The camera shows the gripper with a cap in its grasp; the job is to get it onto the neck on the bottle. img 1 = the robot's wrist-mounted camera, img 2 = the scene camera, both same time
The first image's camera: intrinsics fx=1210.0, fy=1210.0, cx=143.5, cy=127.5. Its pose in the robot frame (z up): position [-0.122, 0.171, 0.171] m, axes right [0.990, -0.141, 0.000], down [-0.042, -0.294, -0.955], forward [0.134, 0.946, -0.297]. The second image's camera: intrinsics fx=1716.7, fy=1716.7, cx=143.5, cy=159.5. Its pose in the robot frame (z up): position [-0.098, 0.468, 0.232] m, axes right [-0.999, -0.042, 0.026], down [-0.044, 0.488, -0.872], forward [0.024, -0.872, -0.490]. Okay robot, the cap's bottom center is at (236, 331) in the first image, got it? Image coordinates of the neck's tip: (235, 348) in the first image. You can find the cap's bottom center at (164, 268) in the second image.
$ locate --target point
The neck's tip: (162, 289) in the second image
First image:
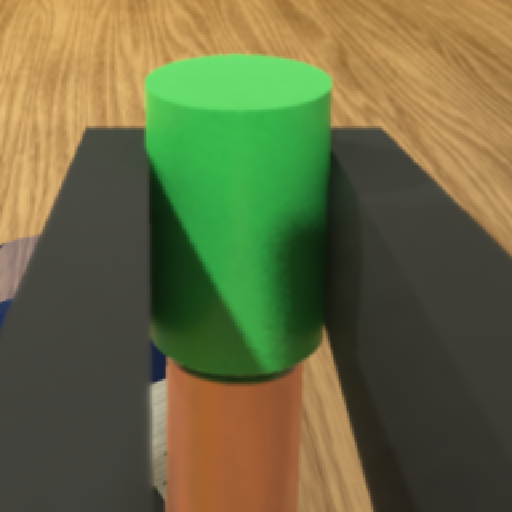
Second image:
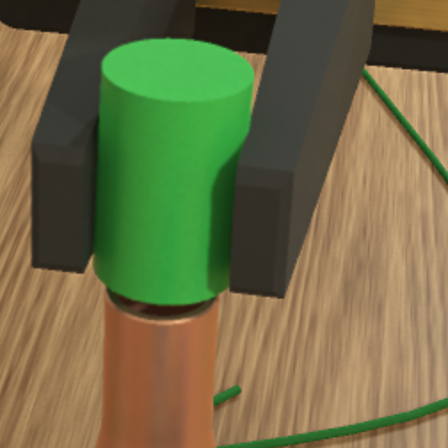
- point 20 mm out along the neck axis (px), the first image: (239, 172)
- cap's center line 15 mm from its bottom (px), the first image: (237, 200)
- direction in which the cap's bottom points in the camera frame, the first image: [0.02, 0.94, 0.34]
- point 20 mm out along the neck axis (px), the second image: (167, 152)
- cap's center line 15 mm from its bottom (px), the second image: (171, 163)
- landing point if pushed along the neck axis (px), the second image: (163, 284)
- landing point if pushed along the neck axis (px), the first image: (235, 353)
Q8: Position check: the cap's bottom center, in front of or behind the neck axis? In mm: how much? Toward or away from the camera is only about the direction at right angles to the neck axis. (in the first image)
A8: 1 mm in front
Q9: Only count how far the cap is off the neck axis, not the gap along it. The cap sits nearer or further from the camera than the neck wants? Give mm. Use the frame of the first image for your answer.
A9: Nearer, 1 mm.
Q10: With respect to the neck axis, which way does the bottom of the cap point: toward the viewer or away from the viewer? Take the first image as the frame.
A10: away
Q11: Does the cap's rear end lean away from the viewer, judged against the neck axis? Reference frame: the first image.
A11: no
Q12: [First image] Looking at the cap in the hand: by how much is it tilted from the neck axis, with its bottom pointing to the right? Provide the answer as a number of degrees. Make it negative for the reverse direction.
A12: 1.0
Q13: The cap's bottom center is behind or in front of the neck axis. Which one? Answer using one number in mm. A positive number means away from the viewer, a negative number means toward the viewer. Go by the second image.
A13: 1
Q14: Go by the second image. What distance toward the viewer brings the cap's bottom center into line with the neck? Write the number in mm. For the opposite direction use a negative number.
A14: 1
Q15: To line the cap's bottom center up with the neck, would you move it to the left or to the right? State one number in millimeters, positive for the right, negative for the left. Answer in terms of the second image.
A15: 0
